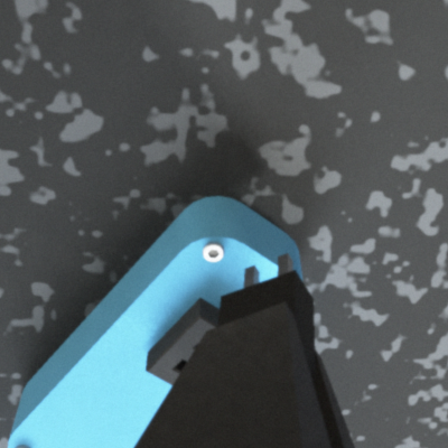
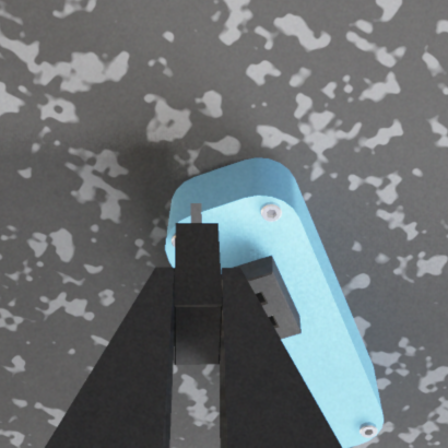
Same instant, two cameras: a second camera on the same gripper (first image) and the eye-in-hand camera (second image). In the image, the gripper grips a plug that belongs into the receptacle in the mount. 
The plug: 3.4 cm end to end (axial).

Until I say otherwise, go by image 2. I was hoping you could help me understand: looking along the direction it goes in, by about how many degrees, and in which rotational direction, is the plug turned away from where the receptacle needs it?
24° clockwise
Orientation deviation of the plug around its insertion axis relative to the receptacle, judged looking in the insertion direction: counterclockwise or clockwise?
clockwise
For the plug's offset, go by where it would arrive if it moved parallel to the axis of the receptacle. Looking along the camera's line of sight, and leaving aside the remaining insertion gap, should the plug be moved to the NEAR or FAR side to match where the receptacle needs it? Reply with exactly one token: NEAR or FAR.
FAR
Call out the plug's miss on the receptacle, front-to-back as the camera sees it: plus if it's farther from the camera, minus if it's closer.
-27.9 mm
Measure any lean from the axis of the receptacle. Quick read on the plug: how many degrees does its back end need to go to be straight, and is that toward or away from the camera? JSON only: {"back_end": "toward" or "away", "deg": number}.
{"back_end": "toward", "deg": 7}
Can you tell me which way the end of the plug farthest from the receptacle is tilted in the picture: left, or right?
Right
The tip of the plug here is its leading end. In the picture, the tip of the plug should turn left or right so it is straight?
right
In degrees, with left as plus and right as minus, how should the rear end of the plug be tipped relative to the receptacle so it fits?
+3°
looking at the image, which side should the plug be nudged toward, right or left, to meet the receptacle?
right
